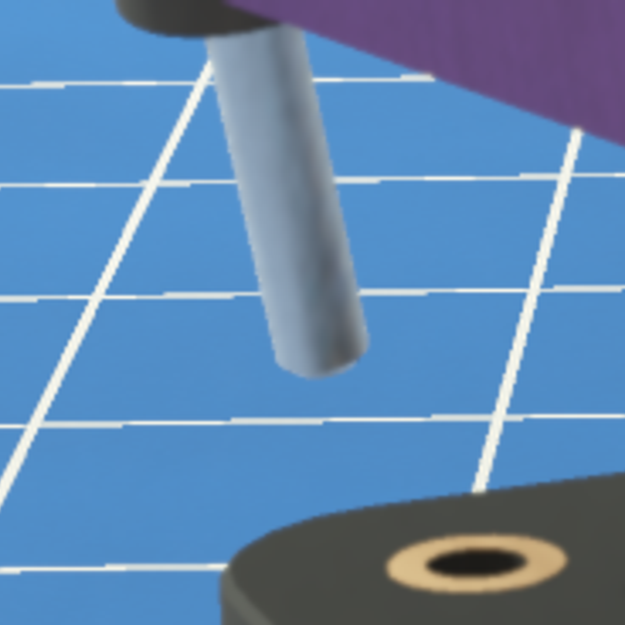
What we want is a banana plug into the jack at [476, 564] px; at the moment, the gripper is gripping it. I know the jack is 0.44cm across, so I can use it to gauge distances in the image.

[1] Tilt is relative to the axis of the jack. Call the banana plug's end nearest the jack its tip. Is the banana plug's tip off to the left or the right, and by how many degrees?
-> The right, 8°
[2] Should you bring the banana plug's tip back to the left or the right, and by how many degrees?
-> The left, 8°
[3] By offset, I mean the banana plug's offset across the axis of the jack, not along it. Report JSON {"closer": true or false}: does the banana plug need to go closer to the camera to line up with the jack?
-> {"closer": true}
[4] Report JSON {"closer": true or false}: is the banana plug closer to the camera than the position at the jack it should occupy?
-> {"closer": false}
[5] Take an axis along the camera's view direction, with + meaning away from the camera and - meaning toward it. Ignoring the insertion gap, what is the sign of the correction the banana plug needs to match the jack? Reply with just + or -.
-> -
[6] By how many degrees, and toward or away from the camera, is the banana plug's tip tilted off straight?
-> 12 degrees, away from the camera.
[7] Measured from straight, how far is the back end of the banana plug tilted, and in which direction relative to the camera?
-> 12°, toward the camera
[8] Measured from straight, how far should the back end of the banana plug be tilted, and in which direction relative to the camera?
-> 12°, away from the camera
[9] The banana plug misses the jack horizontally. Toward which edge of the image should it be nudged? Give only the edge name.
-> right
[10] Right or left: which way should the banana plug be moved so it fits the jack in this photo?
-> right
